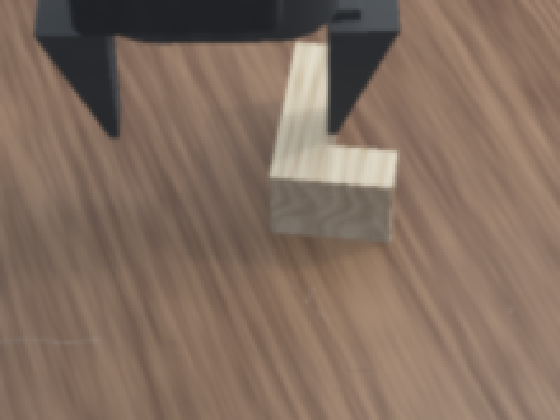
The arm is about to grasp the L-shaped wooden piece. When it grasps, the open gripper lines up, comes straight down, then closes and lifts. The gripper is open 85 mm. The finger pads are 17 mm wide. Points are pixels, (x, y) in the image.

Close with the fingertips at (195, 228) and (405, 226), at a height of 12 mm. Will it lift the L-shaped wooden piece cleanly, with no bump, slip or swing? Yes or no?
No
